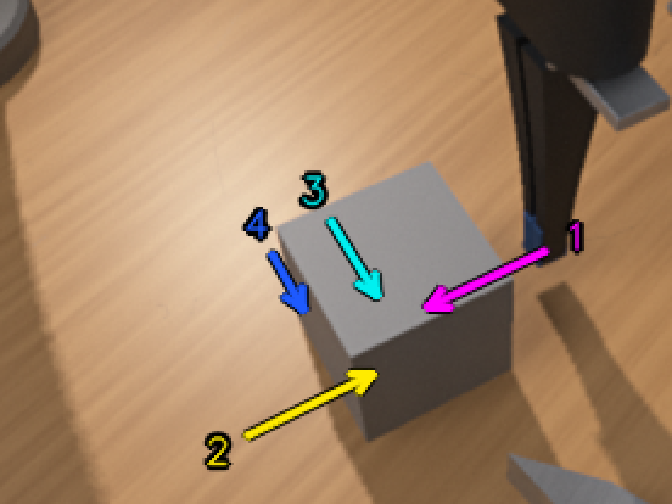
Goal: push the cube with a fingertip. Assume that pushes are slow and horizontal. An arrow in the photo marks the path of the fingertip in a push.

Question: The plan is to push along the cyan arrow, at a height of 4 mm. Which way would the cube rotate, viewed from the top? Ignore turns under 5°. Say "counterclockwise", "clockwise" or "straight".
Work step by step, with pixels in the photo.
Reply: The push goes from (331, 221) to (376, 295).
In the photo, it goes mostly down.
The center of mass is at (398, 301). Projected to the push's height, it's at (403, 338).
The push's line passes through the center of mass.
Pushing down, through the center of mass, slides it with almost no turn.
Answer: straight
